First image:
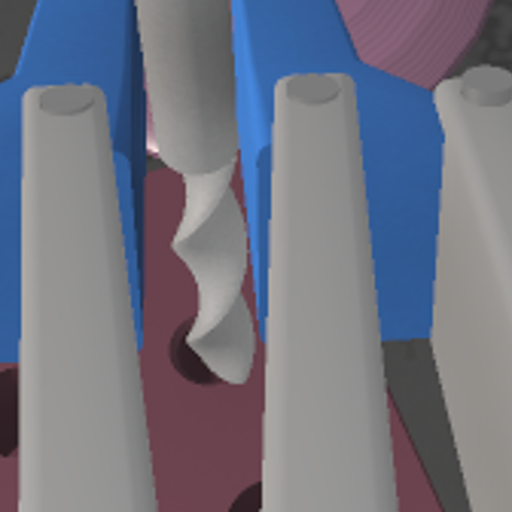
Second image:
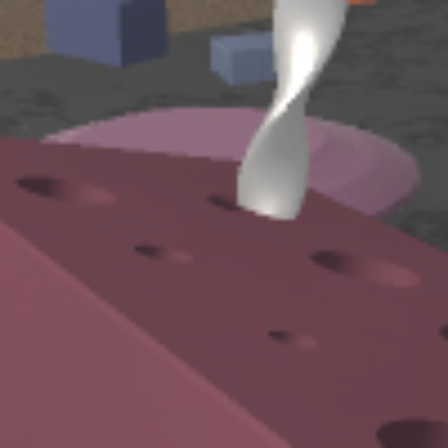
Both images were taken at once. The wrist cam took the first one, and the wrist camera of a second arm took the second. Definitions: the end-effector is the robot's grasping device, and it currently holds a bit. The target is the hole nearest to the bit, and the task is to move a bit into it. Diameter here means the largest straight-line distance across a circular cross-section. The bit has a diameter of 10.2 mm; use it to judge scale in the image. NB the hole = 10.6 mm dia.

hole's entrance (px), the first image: [210, 347]
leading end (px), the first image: [222, 361]
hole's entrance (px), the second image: [249, 206]
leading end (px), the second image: [265, 211]
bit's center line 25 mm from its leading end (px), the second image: [302, 46]
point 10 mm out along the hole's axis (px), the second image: [263, 142]
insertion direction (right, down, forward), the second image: [-0.17, 0.95, 0.26]
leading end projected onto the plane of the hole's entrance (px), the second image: [265, 212]
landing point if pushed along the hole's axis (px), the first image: [223, 361]

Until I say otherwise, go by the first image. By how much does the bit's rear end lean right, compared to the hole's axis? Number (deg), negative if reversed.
0

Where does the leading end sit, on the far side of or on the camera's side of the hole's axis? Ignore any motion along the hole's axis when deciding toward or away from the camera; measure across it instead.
camera's side

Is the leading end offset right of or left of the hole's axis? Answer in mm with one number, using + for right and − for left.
1.7

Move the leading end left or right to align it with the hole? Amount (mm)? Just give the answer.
left, 1.7 mm
